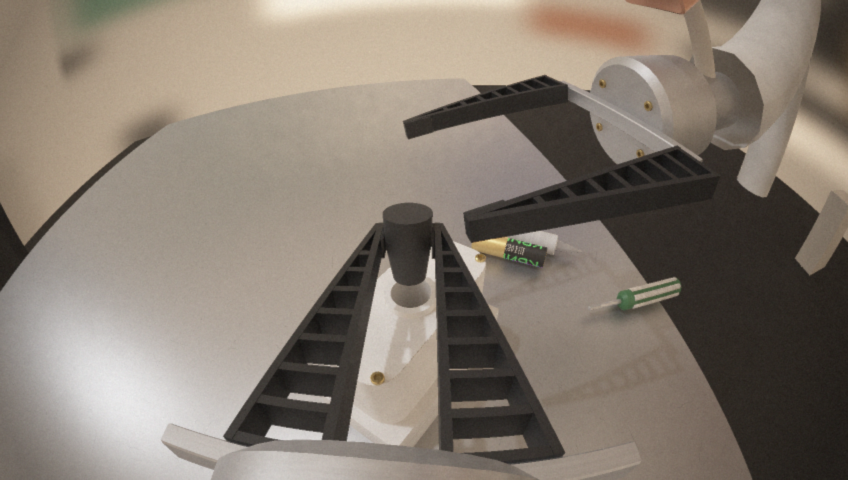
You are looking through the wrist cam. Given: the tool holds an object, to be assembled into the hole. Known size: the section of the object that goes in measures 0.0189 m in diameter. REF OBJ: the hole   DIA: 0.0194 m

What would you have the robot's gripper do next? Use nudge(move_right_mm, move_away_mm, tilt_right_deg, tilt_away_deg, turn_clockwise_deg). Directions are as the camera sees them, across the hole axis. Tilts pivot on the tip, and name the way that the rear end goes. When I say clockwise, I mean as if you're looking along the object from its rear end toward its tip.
nudge(-0.1, 0.9, -2, -9, 0)
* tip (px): [409, 275]
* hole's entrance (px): [410, 292]
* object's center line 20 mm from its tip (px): [408, 236]
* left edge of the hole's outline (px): [390, 293]
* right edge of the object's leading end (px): [426, 274]
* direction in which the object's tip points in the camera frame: [0.00, 0.87, 0.50]
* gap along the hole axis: 12 mm
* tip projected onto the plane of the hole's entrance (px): [411, 293]
